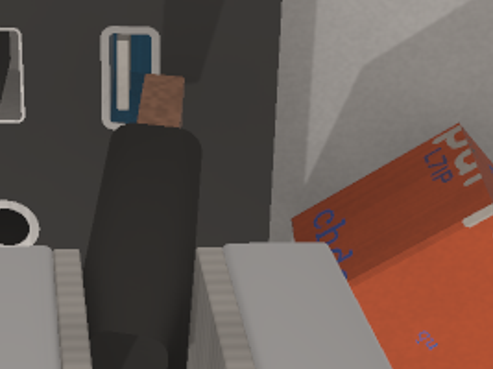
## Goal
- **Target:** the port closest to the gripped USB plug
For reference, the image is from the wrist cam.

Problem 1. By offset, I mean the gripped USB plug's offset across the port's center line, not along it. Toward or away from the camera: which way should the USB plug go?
Toward the camera
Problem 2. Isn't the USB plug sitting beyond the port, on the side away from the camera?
Yes
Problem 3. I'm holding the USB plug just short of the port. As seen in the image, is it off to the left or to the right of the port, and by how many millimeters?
To the right, 4 mm
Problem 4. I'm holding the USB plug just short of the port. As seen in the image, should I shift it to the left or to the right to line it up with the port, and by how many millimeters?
To the left, 4 mm
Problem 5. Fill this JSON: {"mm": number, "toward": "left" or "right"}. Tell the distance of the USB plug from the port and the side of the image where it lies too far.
{"mm": 4, "toward": "right"}
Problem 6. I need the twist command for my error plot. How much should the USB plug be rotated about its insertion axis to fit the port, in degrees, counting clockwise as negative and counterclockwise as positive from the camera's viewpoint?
2.2°
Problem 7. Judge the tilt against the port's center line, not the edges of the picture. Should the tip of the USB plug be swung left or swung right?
It should be swung left.
